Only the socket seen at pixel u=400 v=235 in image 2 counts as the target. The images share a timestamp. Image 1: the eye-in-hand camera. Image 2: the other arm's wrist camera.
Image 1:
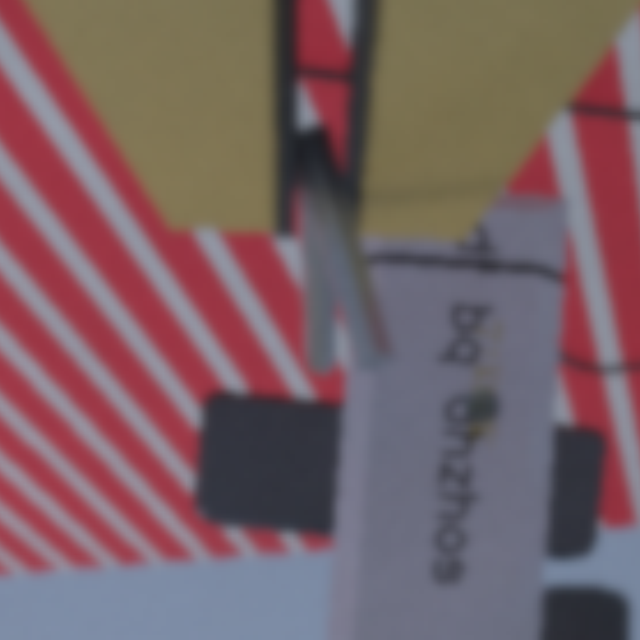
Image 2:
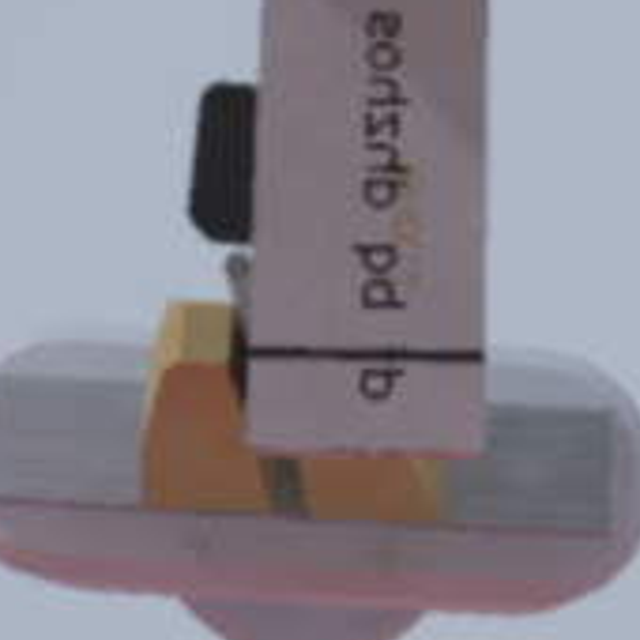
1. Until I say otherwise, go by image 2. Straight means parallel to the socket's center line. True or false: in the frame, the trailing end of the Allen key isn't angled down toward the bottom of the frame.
False
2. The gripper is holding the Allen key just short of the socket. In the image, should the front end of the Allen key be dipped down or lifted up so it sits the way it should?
down
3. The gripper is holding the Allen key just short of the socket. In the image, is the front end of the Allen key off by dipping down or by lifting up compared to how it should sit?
up
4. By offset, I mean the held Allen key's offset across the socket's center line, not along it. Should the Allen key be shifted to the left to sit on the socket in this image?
No
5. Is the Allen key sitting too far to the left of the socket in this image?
Yes
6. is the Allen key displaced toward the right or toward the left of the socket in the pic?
toward the left
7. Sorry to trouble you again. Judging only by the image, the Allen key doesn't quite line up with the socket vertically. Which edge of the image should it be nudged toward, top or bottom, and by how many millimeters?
Top, 3 mm
